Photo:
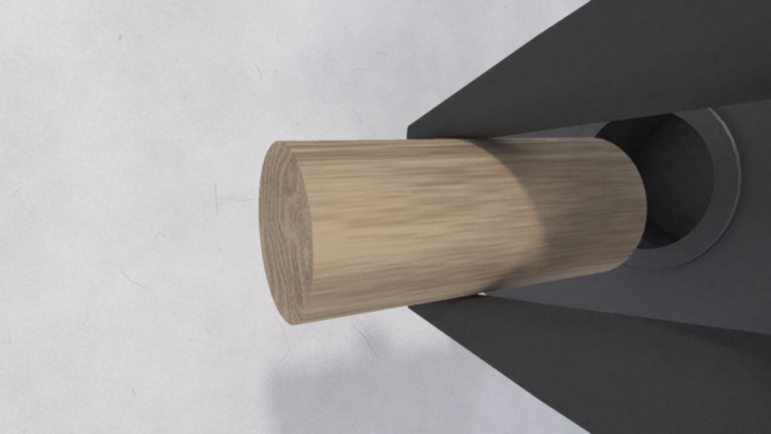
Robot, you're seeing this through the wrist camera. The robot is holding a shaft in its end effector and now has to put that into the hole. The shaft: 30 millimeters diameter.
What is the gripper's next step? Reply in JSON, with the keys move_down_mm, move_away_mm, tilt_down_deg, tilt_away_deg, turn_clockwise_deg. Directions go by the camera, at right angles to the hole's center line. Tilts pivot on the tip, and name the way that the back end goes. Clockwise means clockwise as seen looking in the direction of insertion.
{"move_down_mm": -5.1, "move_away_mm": 0.6, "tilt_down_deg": 0, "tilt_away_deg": -6, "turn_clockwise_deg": 0}
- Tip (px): [586, 205]
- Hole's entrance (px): [640, 179]
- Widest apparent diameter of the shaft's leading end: 135 px
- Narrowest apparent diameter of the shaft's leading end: 107 px
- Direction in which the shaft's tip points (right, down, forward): [0.89, -0.07, 0.46]
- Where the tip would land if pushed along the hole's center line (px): [643, 200]
